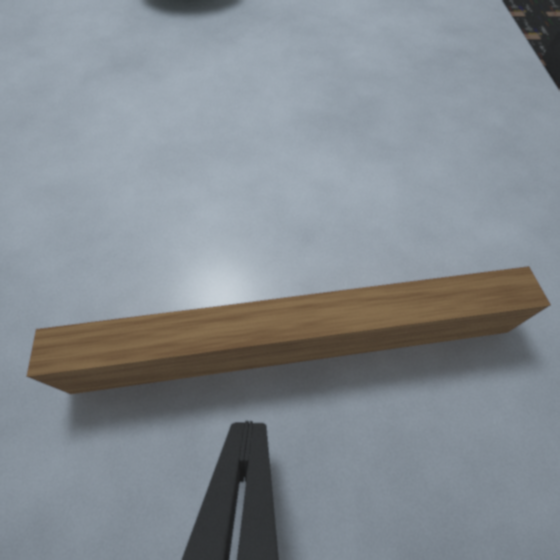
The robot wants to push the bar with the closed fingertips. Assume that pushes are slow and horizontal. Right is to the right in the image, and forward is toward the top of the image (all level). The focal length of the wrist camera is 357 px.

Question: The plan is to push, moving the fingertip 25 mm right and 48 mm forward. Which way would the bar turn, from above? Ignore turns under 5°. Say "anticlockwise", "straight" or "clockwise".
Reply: straight

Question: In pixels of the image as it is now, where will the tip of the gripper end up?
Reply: (316, 302)

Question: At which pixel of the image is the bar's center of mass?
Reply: (297, 331)

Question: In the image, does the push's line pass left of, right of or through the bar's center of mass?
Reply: Through it

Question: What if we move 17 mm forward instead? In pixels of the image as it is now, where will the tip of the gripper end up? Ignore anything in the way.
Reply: (251, 380)

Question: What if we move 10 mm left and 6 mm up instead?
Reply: (216, 428)

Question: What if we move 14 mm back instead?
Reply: (247, 478)

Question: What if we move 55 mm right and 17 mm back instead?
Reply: (422, 487)
